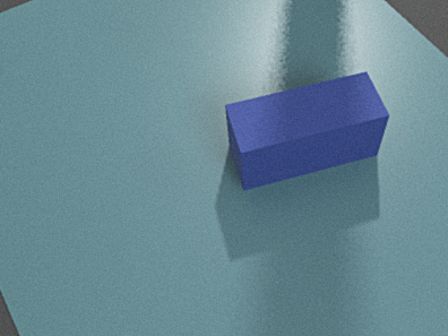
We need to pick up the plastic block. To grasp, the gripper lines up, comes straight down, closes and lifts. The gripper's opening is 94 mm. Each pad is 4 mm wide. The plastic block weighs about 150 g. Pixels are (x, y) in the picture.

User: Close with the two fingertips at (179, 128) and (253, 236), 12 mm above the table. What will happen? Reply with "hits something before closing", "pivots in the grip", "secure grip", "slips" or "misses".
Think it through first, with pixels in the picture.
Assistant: Way in: clear.
Between the pads: nothing. They close 12 mm to the side of it.
Answer: misses
